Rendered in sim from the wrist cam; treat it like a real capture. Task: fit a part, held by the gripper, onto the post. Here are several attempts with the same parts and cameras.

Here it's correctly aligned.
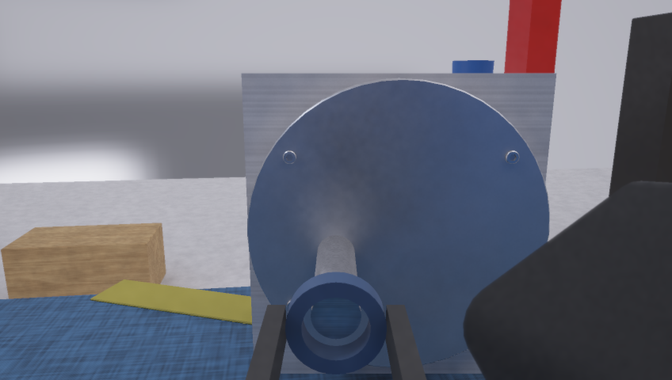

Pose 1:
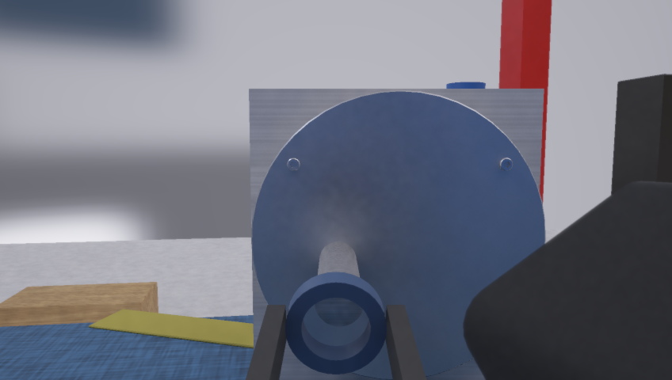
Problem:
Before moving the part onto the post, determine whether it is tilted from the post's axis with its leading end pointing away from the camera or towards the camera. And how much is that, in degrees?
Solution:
7.3 deg towards
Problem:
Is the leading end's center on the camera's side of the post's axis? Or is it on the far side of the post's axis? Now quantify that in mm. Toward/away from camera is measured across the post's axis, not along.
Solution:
3.1 mm to the far side
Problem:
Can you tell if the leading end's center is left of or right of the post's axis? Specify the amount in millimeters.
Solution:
1.1 mm left
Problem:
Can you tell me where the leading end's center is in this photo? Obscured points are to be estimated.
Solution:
[336, 316]
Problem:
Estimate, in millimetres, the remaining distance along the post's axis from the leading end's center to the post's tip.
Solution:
3.2 mm

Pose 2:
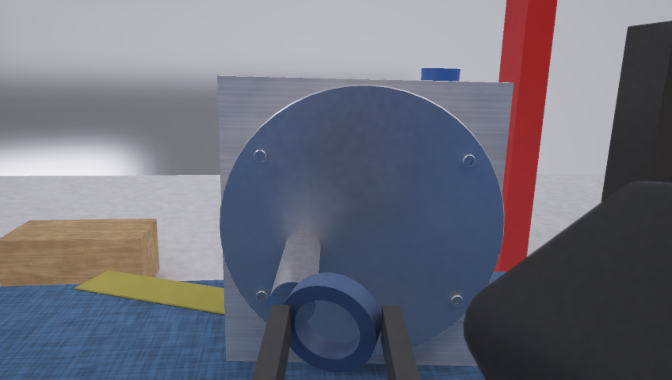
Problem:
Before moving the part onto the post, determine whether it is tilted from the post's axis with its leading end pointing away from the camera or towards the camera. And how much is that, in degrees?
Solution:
9.2 deg towards
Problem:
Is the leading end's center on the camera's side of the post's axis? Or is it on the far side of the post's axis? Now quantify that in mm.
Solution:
3.7 mm to the camera's side
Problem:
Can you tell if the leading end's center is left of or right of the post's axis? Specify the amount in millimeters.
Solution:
13.3 mm right
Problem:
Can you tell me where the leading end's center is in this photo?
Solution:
[334, 314]
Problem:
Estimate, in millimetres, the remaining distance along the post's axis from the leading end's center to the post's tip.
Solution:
12.0 mm

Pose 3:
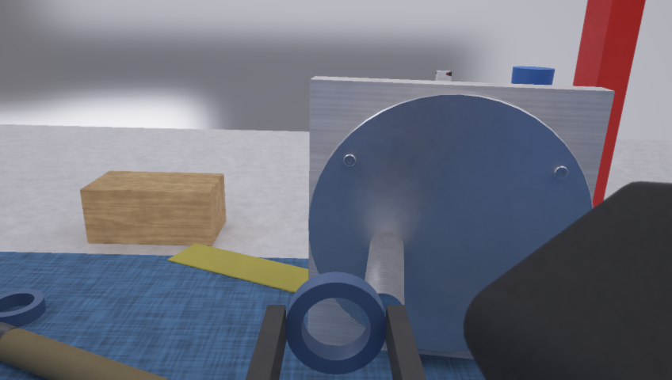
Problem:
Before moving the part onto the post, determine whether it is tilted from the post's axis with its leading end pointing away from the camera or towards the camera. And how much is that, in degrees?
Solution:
5.8 deg away
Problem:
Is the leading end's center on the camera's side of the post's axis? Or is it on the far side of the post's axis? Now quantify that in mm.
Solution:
9.5 mm to the camera's side
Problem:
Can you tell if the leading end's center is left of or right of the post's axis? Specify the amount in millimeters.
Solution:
14.2 mm left
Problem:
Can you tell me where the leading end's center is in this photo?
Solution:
[336, 316]
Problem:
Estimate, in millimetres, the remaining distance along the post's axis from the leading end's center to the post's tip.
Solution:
21.0 mm

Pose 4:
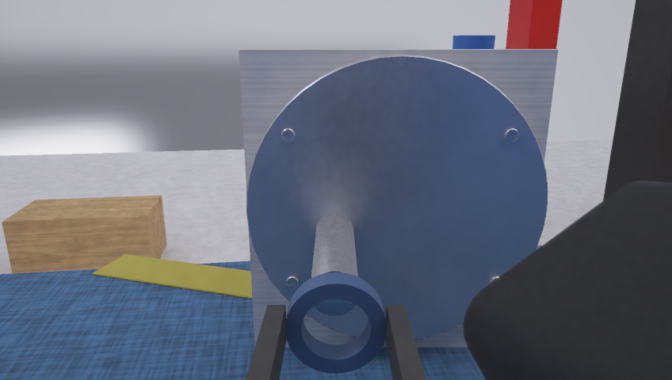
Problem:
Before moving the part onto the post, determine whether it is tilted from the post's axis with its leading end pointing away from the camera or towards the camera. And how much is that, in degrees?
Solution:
0.9 deg away
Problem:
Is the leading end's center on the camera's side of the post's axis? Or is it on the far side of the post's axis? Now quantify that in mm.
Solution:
5.0 mm to the far side
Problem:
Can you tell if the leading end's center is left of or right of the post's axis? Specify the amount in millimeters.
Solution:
0.4 mm right
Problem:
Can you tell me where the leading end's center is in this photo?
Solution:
[335, 315]
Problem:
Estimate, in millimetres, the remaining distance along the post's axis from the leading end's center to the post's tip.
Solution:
4.0 mm

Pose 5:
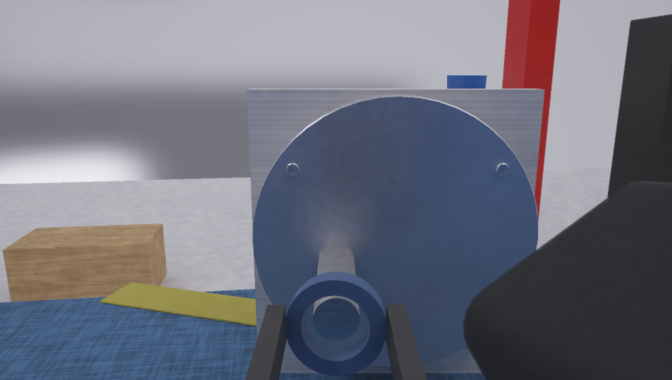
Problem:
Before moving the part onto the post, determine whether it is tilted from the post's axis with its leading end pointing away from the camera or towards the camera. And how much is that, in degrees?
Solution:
4.5 deg away
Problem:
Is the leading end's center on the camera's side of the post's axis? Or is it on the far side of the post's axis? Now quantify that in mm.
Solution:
6.2 mm to the camera's side
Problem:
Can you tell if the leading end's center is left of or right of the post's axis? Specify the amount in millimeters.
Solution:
0.3 mm right
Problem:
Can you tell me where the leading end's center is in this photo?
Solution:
[337, 317]
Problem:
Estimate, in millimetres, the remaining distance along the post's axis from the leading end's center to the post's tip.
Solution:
10.3 mm

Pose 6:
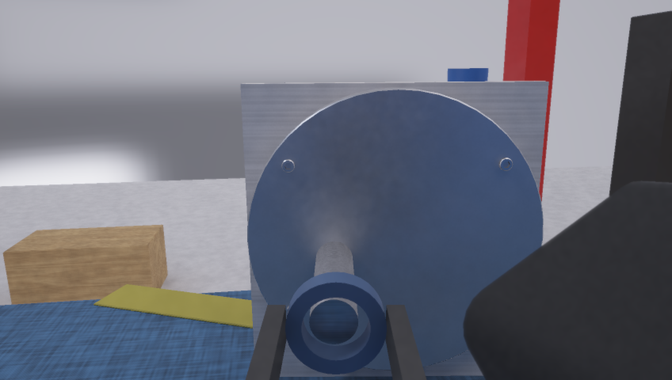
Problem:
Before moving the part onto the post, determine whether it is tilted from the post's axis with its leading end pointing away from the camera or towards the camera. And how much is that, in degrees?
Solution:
0.0 deg
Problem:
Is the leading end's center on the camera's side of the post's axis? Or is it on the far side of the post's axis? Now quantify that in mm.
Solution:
3.8 mm to the camera's side
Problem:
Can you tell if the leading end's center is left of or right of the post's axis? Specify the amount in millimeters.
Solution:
0.7 mm right
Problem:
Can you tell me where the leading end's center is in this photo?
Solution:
[335, 316]
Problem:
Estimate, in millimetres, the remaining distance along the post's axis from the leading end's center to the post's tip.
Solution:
3.6 mm

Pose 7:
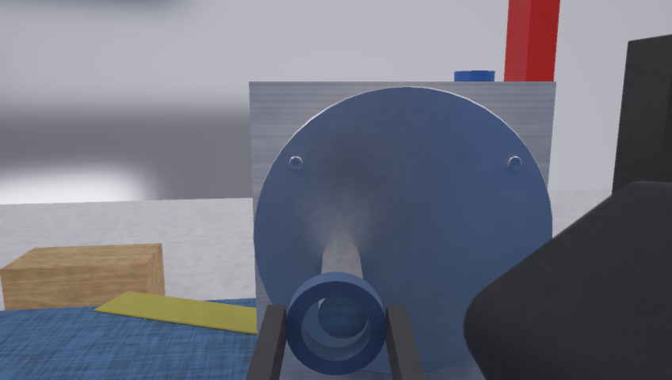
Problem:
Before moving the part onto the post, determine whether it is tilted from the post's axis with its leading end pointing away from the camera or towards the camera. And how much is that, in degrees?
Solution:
0.0 deg
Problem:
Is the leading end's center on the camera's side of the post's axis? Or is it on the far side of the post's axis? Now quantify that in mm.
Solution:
0.1 mm to the camera's side
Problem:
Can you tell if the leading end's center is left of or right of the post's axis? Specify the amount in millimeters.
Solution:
2.1 mm left
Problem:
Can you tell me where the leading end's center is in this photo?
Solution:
[335, 317]
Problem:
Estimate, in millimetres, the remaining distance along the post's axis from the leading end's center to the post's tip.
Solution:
1.3 mm
